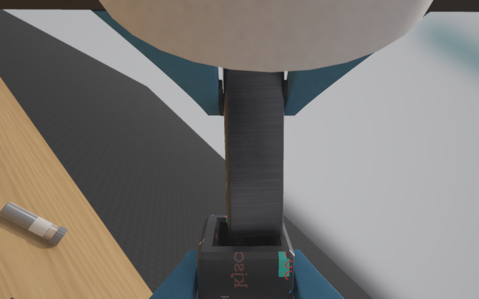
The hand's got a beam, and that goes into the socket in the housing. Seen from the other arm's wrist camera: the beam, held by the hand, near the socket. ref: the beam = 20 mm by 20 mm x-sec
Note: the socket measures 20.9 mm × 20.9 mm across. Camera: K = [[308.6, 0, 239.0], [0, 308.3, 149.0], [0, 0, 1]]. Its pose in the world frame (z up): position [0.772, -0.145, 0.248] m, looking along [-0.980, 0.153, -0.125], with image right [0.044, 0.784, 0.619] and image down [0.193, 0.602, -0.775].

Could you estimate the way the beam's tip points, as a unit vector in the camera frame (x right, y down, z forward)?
[0.02, 0.98, 0.19]
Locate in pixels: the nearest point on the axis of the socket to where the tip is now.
[246, 229]
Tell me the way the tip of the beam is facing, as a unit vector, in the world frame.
[0.00, 0.64, -0.77]
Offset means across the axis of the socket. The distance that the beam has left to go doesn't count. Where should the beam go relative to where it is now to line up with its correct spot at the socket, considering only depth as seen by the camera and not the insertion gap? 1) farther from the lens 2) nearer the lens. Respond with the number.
2
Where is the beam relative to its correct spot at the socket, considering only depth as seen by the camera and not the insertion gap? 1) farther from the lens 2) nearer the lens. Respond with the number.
1
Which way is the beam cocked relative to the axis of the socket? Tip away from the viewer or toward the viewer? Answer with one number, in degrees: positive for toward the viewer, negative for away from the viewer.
0
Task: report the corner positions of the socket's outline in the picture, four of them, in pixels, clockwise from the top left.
[219, 219], [270, 218], [277, 243], [216, 244]
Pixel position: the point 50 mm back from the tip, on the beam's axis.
[251, 94]
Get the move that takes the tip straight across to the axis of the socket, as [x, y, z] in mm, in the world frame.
[3.9, -2.4, -1.9]
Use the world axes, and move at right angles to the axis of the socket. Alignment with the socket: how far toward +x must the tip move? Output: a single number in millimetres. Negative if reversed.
3.9
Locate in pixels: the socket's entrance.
[246, 230]
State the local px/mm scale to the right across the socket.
2.7
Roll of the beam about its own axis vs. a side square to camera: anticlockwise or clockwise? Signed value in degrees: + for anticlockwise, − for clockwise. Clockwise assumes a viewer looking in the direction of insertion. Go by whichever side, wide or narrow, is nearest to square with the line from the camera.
6
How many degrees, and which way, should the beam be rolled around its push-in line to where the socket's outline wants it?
4° clockwise.
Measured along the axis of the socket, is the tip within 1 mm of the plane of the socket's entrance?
yes
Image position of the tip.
[253, 224]
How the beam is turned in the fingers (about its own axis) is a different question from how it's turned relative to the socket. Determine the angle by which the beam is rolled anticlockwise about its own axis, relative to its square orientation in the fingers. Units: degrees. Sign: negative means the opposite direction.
4
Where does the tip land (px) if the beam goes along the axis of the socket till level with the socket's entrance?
[253, 225]
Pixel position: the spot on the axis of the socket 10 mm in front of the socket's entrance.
[246, 205]
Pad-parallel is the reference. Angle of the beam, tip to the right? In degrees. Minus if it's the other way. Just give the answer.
1
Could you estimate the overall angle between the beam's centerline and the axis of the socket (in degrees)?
1°
